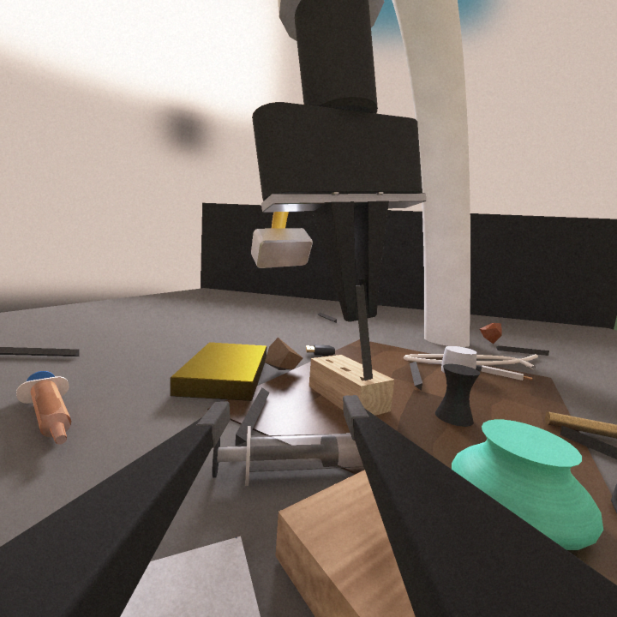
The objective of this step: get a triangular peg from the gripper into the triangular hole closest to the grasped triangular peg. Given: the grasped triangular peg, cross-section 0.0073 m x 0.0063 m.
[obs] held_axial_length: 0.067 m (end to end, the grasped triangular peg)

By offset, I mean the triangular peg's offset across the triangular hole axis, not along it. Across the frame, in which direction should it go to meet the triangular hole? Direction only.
left

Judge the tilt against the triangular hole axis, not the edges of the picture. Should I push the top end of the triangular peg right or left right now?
Right

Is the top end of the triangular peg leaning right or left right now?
Left

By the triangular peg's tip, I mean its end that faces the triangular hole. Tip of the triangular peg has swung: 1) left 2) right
2
